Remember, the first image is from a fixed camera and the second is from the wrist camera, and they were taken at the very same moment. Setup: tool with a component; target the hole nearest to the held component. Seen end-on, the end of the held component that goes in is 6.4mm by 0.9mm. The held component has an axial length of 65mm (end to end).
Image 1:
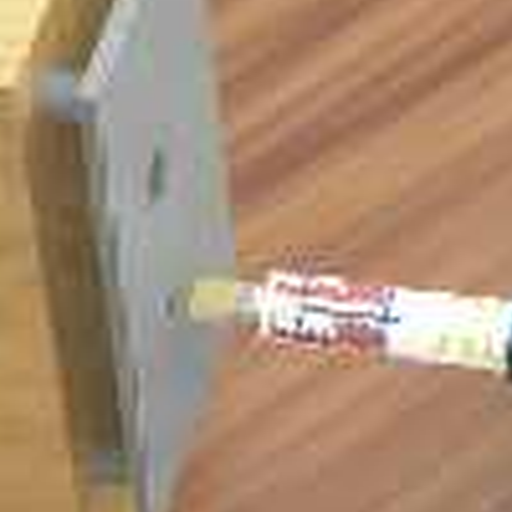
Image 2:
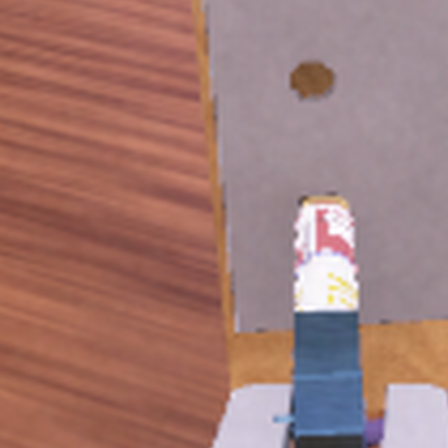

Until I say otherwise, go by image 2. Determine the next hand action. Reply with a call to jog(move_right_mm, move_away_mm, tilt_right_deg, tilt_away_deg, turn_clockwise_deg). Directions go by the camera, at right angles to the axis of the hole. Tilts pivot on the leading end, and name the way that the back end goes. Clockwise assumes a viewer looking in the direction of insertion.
jog(-0.8, 1.4, 2, 2, 0)
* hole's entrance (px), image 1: (172, 305)
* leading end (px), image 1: (194, 294)
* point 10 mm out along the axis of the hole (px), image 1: (258, 316)
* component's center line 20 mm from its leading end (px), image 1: (367, 318)
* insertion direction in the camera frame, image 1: [-0.96, -0.17, 0.23]
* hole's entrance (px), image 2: (319, 199)
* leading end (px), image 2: (324, 199)
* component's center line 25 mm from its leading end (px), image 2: (326, 282)
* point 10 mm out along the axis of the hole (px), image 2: (322, 232)
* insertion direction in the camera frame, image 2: [-0.12, -0.53, 0.84]
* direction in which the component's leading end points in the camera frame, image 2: [-0.09, -0.51, 0.86]
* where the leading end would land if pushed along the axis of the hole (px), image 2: (323, 191)
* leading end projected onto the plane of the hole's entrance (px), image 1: (172, 291)

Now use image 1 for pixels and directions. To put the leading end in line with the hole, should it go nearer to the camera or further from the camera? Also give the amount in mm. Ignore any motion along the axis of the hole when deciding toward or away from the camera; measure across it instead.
1 mm further

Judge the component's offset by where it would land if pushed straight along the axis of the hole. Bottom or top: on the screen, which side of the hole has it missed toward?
top

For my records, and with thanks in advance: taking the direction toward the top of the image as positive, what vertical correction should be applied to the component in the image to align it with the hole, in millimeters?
-1 mm
